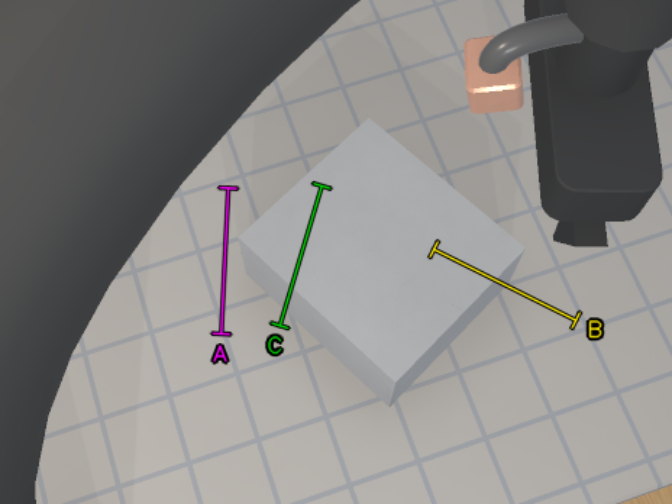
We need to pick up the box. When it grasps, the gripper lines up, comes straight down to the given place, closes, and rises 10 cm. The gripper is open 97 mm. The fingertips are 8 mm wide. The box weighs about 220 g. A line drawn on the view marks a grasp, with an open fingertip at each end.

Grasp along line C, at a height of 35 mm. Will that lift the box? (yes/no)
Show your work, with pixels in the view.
Open fingertips: (279, 325) and (321, 186)
Way in: a finger hits the box at (315, 166).
Answer: no
